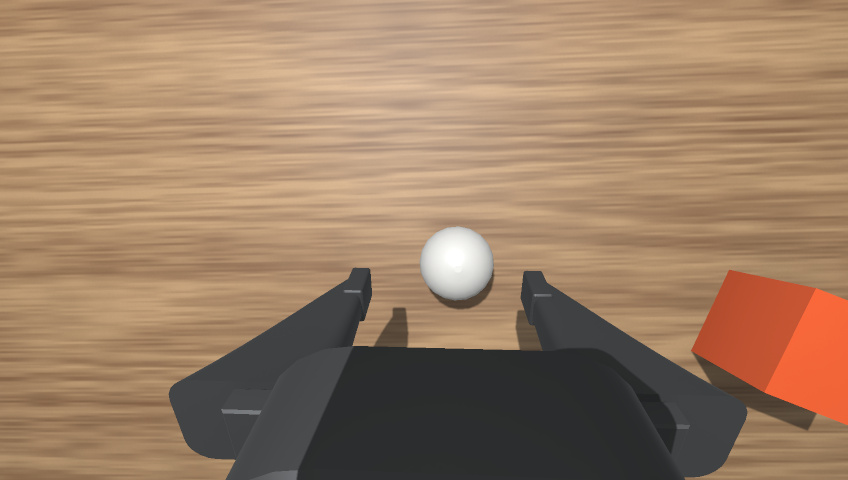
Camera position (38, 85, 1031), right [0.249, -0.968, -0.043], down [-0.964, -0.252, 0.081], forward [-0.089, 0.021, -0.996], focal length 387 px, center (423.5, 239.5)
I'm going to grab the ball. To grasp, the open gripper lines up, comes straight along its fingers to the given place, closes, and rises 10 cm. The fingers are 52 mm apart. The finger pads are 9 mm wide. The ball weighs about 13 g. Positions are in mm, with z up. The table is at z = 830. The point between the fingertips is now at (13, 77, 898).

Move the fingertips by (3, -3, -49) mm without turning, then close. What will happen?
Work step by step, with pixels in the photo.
Open fingertips: (398, 258) and (508, 260)
Their height above the table: 19 mm
Way in: clear.
The fingers overlap it by 16 mm from their tips.
Width at the pads: 34 mm
Once gripped, the pads press on it about 10° from head-on.
Weight: about 13 g
Center of mass: (456, 263)
The pads can hold that.
Answer: It's held firmly, and lifts cleanly.
